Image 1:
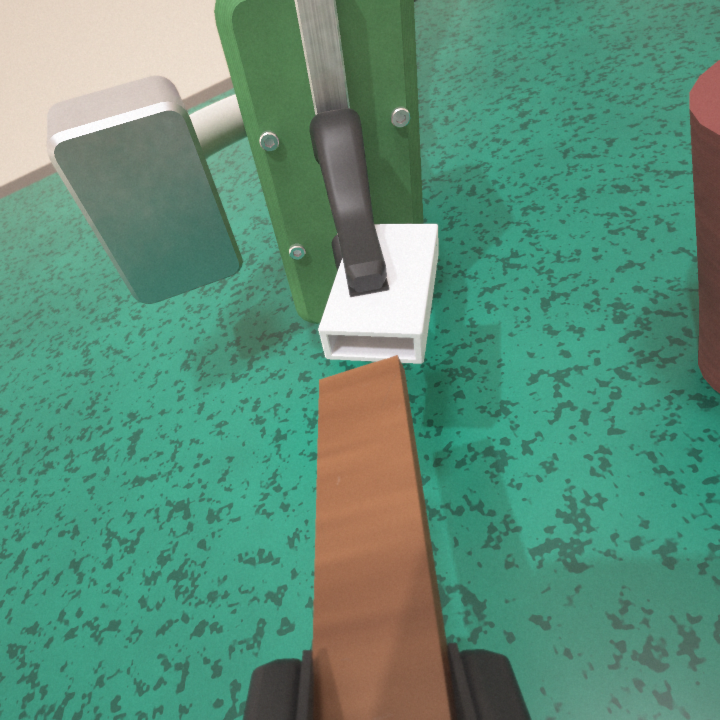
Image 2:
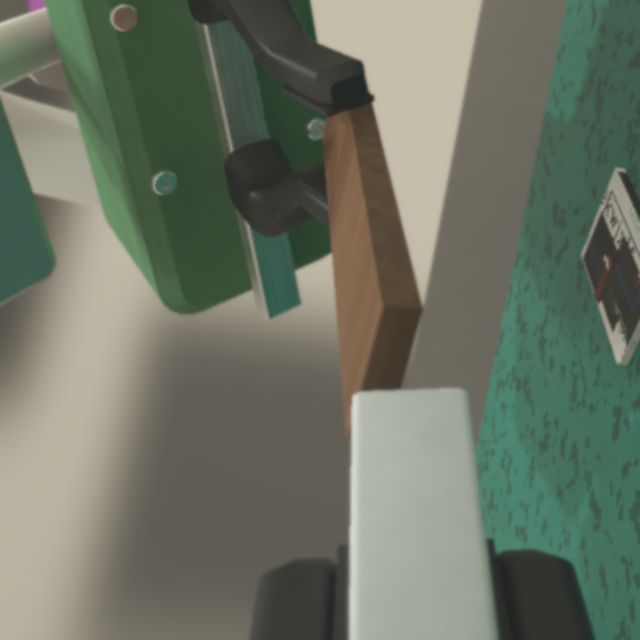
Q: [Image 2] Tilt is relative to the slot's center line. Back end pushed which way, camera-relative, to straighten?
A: Toward the camera.
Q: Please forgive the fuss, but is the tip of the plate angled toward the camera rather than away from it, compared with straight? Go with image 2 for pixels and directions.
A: Yes
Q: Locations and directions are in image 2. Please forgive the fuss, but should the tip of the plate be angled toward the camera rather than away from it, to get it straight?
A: No
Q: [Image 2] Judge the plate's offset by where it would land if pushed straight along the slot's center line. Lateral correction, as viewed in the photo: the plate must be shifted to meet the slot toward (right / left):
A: Right
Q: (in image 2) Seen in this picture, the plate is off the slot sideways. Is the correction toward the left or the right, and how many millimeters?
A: Toward the right, 1.9 mm
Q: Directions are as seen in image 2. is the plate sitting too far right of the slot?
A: no
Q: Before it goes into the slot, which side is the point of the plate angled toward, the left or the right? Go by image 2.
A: It's angled toward the right.
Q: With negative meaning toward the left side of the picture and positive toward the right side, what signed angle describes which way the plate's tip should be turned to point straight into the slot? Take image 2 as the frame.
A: -5°
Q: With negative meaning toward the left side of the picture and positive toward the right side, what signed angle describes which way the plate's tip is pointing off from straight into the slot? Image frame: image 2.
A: +5°
